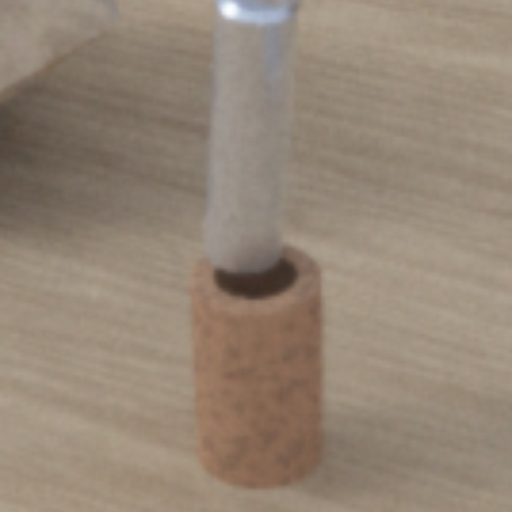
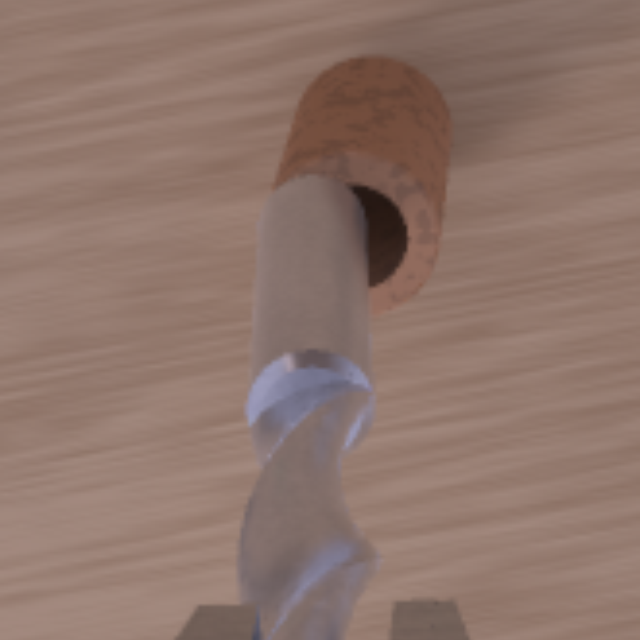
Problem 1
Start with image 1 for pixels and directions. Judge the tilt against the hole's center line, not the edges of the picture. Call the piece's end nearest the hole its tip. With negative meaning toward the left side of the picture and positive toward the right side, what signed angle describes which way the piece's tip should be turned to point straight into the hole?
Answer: +4°

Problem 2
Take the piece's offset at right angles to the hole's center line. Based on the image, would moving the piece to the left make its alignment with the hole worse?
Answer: Yes

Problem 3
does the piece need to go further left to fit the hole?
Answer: no

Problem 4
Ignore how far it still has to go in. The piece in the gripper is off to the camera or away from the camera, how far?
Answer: Away from the camera, 3.7 mm.

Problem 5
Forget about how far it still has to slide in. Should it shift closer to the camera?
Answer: Yes

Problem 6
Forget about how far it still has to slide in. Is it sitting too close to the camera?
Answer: No

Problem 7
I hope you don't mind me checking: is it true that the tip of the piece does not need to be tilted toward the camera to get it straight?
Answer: No

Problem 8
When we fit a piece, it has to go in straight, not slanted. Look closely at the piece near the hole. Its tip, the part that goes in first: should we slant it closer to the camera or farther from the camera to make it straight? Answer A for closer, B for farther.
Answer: A
